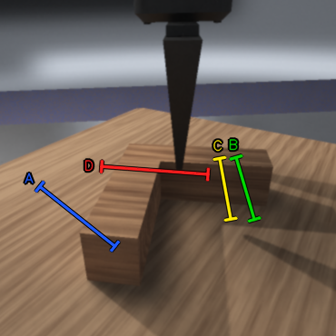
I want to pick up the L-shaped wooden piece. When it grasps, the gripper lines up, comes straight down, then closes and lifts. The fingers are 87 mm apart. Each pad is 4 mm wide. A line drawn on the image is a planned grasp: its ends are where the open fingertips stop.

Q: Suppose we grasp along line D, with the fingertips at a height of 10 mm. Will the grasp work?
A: No.
